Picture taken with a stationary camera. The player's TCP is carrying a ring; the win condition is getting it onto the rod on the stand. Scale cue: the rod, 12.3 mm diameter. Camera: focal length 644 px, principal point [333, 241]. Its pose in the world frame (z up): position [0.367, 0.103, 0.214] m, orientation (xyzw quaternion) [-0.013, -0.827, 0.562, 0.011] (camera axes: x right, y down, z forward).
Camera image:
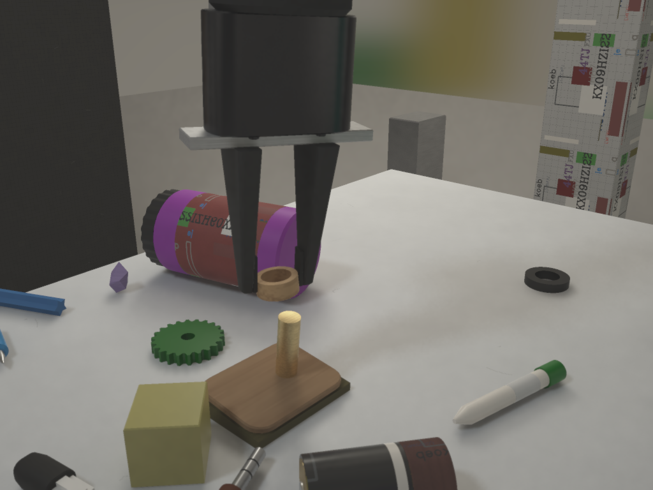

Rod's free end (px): [289, 317]
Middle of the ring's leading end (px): [278, 291]
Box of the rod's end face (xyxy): [278, 310, 300, 323]
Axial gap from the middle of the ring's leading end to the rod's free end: 10.6 mm
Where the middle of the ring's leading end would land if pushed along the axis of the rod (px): [277, 308]
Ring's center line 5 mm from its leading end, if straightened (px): [278, 283]

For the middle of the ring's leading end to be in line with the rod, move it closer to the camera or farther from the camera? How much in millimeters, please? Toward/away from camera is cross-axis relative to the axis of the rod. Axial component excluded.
7.9 mm closer

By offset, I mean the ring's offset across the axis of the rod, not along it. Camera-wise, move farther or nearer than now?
Nearer

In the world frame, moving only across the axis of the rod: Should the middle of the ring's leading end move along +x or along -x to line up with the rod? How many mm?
7.0 mm -x

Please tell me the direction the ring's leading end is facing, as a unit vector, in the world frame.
[-0.08, -0.01, -1.00]

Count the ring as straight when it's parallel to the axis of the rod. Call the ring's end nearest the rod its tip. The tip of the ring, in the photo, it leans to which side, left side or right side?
right

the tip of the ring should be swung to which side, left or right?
left

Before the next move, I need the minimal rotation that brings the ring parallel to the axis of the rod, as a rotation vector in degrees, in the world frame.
[-4, -9, 0]

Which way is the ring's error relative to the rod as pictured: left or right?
Left

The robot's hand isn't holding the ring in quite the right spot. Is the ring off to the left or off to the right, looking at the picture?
It's off to the left.

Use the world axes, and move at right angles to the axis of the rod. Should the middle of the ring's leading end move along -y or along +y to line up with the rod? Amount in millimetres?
7.8 mm +y
